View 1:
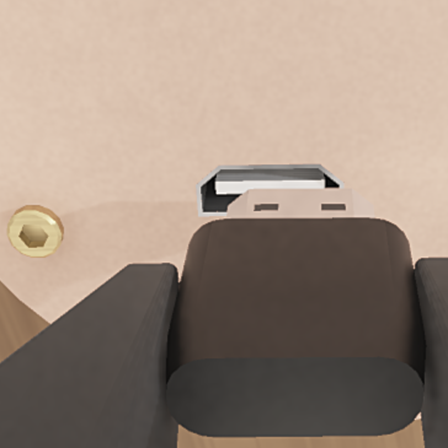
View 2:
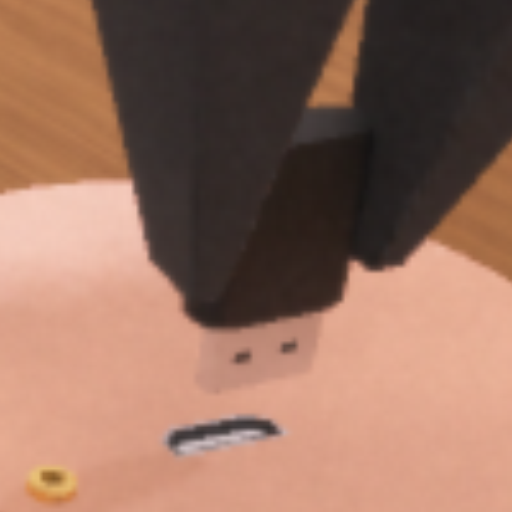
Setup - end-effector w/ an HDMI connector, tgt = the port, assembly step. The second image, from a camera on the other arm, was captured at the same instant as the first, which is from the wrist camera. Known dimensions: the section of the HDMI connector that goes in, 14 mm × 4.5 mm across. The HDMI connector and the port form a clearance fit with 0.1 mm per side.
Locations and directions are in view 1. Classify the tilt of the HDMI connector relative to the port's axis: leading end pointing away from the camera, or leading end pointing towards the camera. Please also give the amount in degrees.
Towards, 1 degree
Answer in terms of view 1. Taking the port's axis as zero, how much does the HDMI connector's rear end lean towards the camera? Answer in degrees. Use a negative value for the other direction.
-1
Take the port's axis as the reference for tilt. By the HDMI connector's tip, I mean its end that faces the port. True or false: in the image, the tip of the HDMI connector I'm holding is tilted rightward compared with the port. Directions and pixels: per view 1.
True
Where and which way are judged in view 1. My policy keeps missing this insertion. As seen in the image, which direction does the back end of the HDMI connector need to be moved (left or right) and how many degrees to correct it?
Right, 2 degrees
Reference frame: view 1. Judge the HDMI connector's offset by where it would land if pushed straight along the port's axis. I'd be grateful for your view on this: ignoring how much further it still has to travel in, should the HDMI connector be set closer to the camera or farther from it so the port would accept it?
farther
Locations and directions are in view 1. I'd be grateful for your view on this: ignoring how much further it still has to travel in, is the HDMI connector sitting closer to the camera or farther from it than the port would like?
closer
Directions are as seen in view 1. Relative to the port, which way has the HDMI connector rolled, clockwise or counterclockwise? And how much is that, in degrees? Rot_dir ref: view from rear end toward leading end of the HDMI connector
0 degrees
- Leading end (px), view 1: [300, 208]
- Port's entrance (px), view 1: [270, 190]
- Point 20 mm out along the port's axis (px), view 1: [267, 288]
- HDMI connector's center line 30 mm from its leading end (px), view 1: [295, 397]
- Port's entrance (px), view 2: [220, 433]
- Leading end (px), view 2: [248, 375]
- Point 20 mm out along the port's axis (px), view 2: [252, 276]
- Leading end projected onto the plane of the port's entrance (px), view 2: [238, 425]
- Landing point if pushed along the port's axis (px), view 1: [299, 180]
